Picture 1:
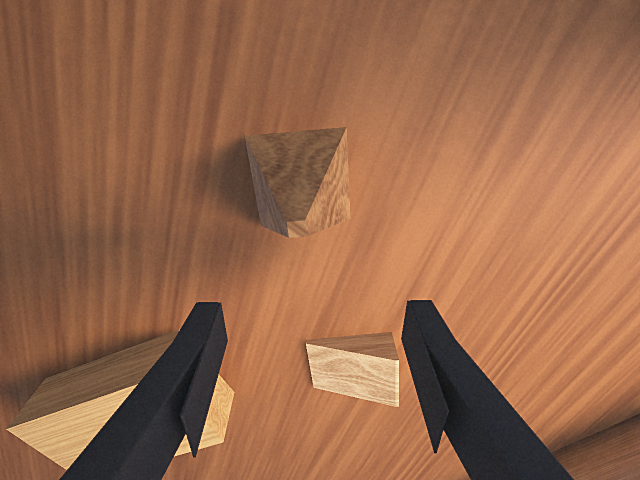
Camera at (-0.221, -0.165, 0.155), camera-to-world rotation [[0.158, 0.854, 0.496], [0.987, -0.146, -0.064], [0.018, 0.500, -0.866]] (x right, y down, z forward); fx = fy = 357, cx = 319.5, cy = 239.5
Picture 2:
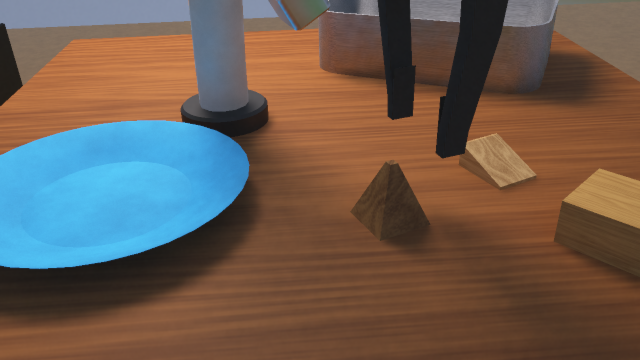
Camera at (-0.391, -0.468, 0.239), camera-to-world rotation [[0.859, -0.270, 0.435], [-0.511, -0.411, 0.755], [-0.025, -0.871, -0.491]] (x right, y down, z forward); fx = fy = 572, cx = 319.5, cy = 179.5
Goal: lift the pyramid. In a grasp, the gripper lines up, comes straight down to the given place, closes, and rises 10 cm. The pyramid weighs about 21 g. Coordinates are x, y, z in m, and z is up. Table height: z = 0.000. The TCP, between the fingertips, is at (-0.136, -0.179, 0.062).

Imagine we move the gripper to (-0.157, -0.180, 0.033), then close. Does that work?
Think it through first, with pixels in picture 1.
Open fingertips: (223, 230) and (382, 229)
Their height above the table: 0.033 m
Way in: clear.
The fingers overlap it by 0.015 m from their tips.
Width at the pads: 0.018 m
Once gripped, the pads press on it about 20° from head-on.
Weight: about 21 g
Center of mass: (299, 191), 0.005 m horizontally from the middle of where it's gripped
The pads can hold that.
Answer: Yes.

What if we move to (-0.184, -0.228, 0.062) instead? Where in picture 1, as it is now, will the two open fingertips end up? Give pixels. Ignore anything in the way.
(12, 221) and (229, 220)

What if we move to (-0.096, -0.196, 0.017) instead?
(235, 323) and (355, 321)

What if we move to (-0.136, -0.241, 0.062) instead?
(57, 343) and (231, 341)

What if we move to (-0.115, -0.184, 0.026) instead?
(245, 302) and (378, 301)

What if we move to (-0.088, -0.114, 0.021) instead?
(395, 319) and (518, 317)

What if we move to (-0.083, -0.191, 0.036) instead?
(243, 368) and (371, 367)

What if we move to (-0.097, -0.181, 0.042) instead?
(255, 355) and (392, 353)

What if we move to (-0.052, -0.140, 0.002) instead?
(348, 346) and (451, 345)
